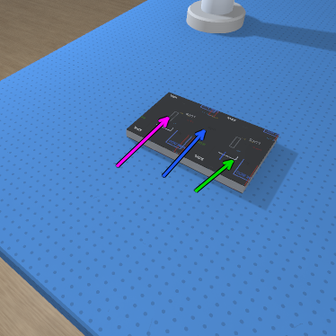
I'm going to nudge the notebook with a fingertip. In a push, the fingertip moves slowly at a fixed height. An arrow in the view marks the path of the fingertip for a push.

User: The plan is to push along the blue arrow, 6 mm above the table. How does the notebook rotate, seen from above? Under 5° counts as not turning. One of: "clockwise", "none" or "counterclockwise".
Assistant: none
